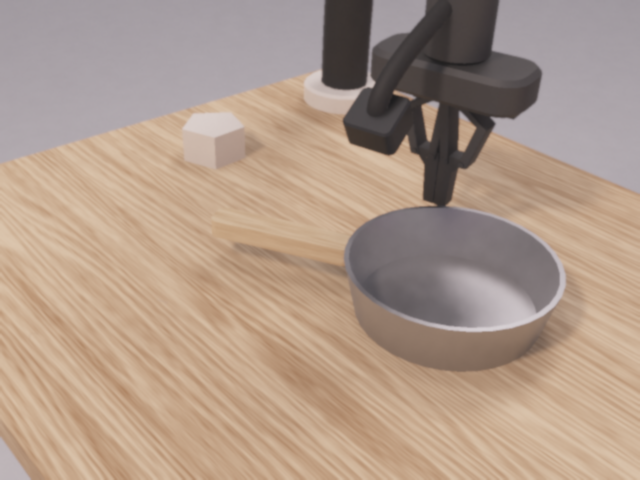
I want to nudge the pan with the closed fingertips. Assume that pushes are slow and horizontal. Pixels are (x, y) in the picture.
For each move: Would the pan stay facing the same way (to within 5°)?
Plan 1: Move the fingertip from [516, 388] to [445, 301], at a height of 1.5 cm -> Yes.
